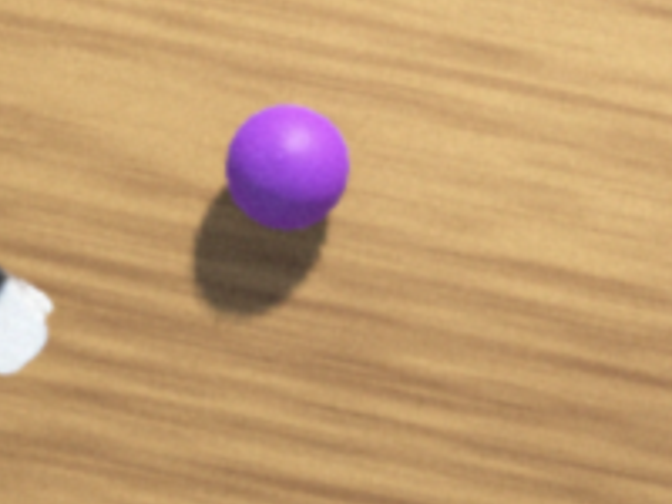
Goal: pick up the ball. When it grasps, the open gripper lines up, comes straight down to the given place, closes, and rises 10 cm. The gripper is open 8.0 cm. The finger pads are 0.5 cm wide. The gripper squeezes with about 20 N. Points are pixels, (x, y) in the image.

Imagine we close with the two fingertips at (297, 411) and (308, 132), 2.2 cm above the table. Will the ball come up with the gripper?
No
